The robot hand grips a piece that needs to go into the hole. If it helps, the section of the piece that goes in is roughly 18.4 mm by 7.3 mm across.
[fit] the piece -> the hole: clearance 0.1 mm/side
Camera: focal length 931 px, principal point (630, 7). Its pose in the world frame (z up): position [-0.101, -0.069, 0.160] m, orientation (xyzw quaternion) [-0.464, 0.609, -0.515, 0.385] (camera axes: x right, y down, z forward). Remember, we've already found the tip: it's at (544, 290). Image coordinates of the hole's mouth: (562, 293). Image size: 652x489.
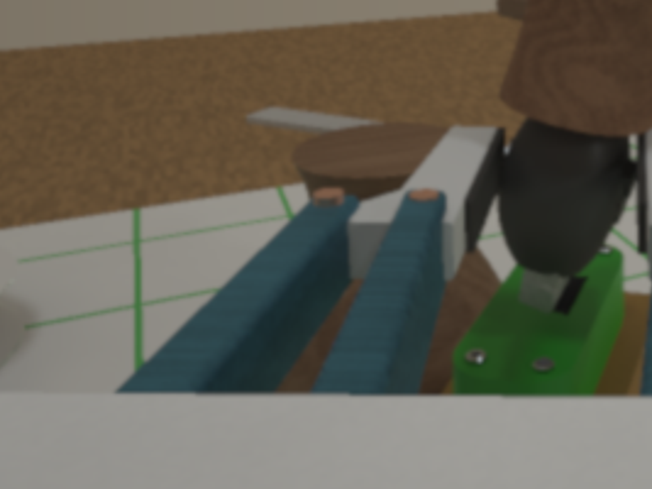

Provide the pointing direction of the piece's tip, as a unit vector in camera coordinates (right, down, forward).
[-0.19, 0.96, 0.20]
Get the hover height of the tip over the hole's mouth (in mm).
6.0 mm
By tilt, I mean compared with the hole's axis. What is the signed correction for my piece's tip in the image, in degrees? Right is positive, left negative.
11°
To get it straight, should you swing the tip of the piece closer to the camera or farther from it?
closer
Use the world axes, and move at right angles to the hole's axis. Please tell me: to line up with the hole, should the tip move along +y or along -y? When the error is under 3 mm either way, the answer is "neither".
-y
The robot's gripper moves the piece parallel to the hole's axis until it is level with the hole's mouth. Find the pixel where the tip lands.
(544, 316)
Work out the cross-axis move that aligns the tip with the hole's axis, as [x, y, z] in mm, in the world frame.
[9.2, -5.8, 0.0]
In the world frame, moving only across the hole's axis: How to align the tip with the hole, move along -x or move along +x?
+x
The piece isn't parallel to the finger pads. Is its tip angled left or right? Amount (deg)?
Left, 11°
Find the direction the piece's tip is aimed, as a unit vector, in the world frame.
[0.08, 0.17, -0.98]
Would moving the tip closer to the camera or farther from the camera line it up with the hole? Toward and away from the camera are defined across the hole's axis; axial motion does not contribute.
Farther
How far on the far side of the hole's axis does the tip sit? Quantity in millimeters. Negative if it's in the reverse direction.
-10.1
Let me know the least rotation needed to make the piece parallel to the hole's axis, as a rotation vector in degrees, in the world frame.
[-10, 4, 0]
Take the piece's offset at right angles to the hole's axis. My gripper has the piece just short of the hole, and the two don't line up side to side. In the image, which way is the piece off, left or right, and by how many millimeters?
Left, 3.9 mm
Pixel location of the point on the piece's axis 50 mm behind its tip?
(588, 65)
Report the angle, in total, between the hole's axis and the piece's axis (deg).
11°
